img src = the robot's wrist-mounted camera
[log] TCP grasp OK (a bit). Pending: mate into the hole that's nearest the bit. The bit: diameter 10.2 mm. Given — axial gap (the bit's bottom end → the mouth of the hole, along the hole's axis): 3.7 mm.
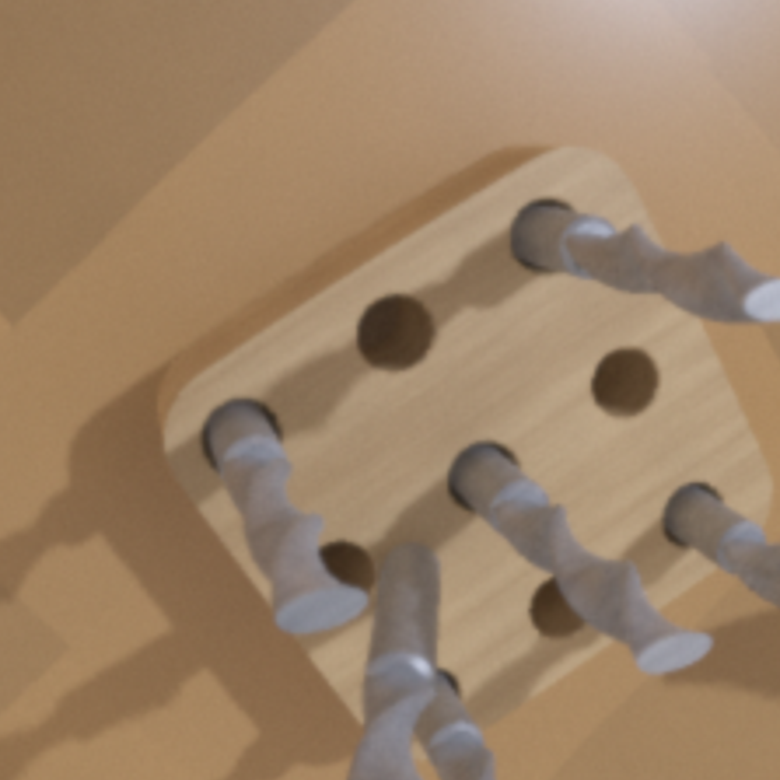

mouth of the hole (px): (339, 577)
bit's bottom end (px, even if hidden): (412, 568)
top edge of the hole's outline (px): (337, 542)
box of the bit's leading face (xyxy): [389, 546, 435, 589]
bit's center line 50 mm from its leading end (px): (397, 707)
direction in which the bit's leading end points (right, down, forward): [0.00, -0.39, 0.92]
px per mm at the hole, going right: 5.6
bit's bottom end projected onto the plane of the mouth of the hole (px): (407, 560)
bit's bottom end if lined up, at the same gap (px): (343, 585)
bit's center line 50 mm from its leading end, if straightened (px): (505, 696)

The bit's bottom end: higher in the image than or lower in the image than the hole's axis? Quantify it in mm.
higher, 1.7 mm

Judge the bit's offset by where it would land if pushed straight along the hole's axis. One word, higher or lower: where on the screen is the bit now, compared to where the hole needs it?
higher

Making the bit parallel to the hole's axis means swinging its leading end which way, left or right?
left
